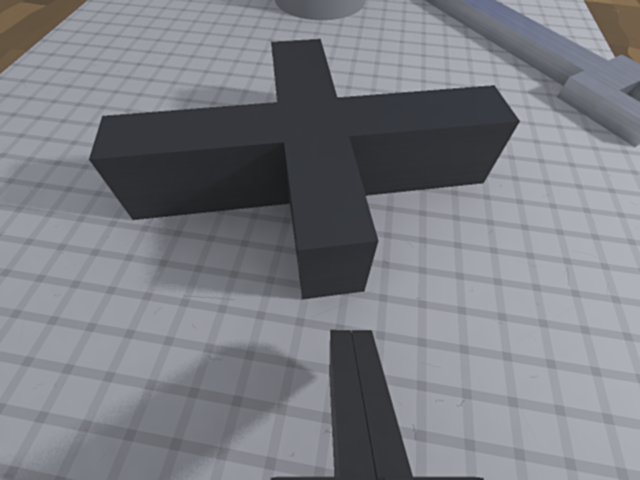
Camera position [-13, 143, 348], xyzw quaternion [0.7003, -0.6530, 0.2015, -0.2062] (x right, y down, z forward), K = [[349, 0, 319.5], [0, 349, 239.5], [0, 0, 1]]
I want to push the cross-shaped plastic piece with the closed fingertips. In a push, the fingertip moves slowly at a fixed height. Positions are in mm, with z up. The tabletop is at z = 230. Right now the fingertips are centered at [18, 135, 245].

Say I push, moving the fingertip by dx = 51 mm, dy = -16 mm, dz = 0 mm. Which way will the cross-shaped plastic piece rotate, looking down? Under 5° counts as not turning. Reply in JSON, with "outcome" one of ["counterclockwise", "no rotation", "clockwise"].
{"outcome": "counterclockwise"}

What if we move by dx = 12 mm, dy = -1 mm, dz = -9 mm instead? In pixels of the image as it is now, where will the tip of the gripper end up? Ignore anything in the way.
[351, 322]

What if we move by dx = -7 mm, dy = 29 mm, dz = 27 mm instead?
[229, 334]
